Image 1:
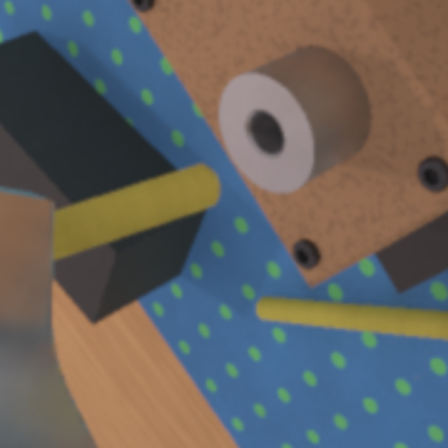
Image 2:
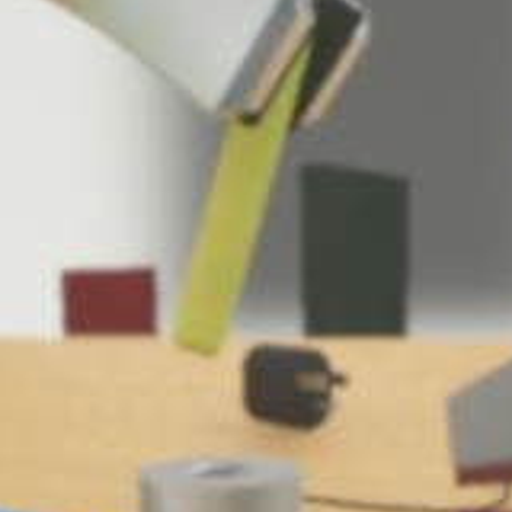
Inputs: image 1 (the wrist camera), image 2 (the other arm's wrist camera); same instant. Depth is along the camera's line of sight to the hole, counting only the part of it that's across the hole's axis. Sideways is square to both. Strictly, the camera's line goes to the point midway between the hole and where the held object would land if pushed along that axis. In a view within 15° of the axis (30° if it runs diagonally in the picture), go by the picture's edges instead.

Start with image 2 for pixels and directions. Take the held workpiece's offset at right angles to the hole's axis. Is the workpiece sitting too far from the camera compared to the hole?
Yes

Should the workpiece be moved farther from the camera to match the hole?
No

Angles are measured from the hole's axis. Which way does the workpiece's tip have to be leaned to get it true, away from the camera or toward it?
Away

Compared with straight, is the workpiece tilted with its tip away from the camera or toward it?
It's tilted with its tip toward the camera.

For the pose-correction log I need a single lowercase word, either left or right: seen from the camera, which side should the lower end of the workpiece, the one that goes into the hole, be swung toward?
right

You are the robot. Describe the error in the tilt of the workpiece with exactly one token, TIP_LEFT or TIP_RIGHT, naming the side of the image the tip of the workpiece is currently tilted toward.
TIP_LEFT
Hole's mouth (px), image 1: (264, 134)
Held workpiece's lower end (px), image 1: (213, 182)
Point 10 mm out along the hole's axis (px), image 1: (216, 159)
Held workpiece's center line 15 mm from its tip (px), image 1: (110, 217)
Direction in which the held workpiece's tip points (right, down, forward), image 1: [0.94, -0.27, 0.22]
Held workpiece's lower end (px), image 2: (193, 353)
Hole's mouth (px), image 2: (219, 470)
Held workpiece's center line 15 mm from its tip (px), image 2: (231, 219)
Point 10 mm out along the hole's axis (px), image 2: (217, 380)
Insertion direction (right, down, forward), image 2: [0.03, 0.98, 0.18]
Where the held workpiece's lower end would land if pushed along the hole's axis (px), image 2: (197, 469)
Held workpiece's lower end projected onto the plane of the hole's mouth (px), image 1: (277, 147)
